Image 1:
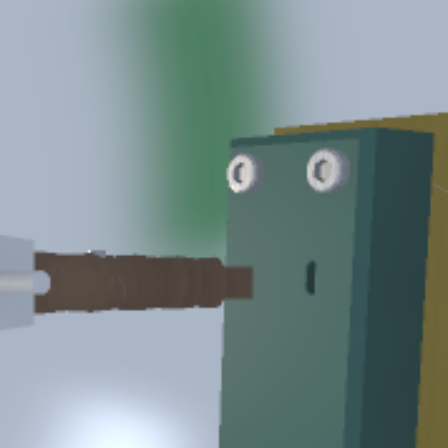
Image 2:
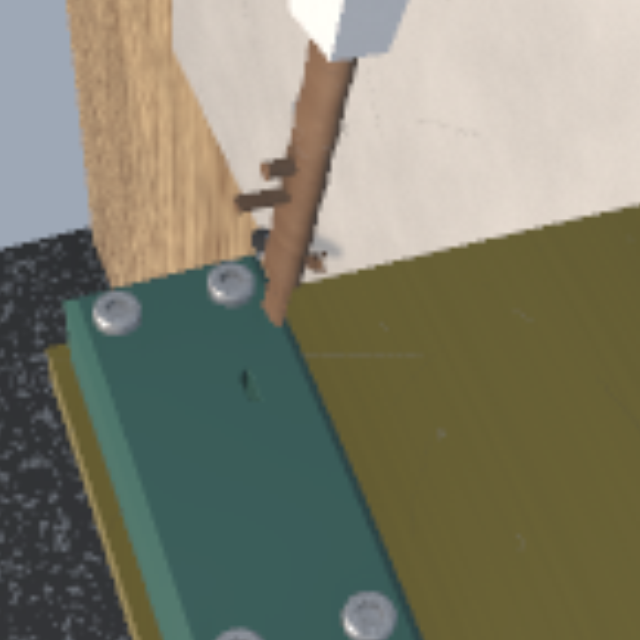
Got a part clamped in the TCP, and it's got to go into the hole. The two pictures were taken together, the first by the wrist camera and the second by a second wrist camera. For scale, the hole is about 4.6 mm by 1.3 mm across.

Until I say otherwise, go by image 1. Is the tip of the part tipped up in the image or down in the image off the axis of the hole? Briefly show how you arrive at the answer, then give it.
Tip at [251, 282]
30 mm back along its center line: [77, 282]
If it were straight, that would be at [52, 292]
The difference has a component of 8.8 px up in the image
At about 9.51 px/mm, that's 8.8 / 9.51 = 0.9 mm
Its back end leans asin(0.9 / 30) = 2° that way, so its tip points down in the image
Final answer: down

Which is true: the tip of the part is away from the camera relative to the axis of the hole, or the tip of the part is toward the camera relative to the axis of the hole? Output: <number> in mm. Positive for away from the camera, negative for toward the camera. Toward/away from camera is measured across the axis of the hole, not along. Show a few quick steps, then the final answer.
Image 1: tip at [251, 282], hole at [310, 277]
Image 2: tip at [271, 314], hole at [250, 386]
Let g be the gap along the axis, d the offset away from image 1's camera, and s the offset downward in image 1
s ≈ 0.2 mm
In image 1 it looks 7.1 mm out along the axis: 0.64 g + 0.77 d = 7.1
In image 2 it looks 8.1 mm out along the axis: 0.56 g - 0.42 d - 0.72 s = 8.1
Solving: g = 13.3 mm, d = -1.9 mm
Final answer: -1.9

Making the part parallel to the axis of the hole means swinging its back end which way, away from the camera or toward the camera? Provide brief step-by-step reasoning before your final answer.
Tip at [251, 282]
30 mm back along its center line: [77, 282]
If it were straight, that would be at [52, 292]
The difference has a component of 22.7 px toward the camera
At about 5.36 px/mm, that's 22.7 / 5.36 = 4.2 mm
Its back end leans asin(4.2 / 30) = 8° that way, so its tip points away from the camera
Final answer: away
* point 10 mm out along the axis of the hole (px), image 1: [259, 280]
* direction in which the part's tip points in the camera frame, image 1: [0.76, 0.00, 0.65]
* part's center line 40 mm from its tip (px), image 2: [341, 15]
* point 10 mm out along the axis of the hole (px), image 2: [254, 336]
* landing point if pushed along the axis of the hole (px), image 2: [264, 383]
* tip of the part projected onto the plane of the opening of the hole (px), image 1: [321, 279]

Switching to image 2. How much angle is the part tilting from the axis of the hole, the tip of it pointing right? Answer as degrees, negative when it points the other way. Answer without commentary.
-6

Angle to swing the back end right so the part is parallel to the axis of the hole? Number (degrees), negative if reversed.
-6

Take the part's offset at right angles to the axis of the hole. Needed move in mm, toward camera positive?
0.7 mm

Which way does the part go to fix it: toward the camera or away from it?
Toward the camera, 0.7 mm.

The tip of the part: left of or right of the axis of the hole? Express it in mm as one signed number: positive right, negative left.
1.7
